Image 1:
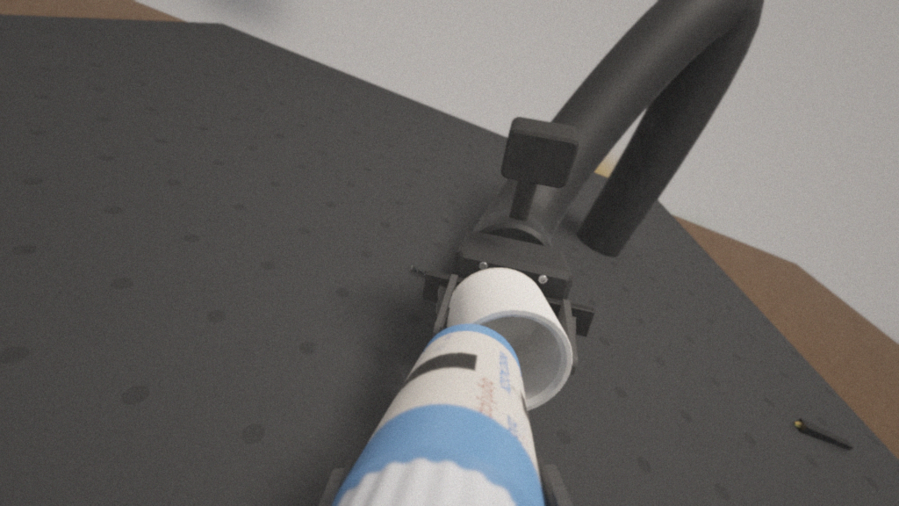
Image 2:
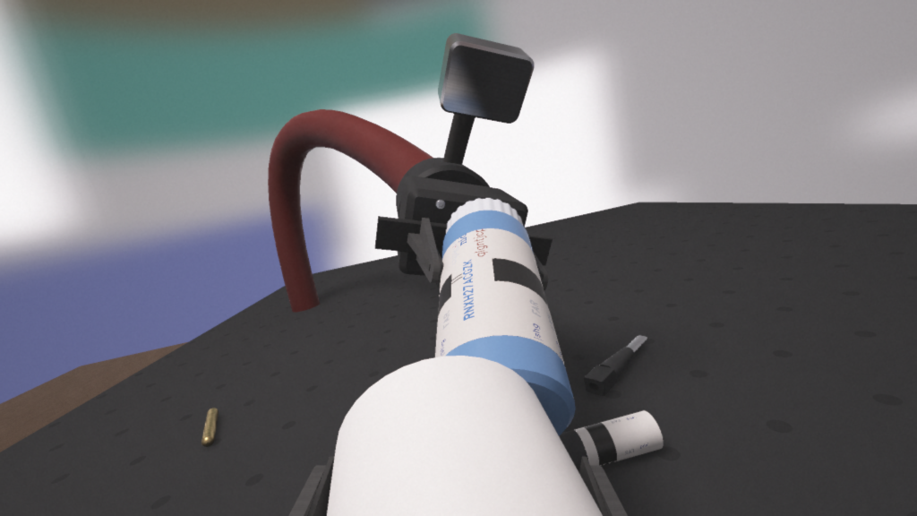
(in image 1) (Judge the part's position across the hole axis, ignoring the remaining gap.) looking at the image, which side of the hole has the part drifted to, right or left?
left
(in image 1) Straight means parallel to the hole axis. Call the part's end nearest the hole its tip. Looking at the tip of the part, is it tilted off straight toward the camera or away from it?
Away
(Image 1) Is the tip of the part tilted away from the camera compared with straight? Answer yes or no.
yes
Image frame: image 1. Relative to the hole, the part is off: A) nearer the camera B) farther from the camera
A
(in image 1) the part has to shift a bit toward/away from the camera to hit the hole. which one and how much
away, 4.7 mm
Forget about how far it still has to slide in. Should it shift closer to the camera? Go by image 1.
No
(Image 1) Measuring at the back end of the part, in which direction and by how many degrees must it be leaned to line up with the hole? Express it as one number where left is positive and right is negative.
-5°
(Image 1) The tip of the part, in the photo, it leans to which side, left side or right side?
right
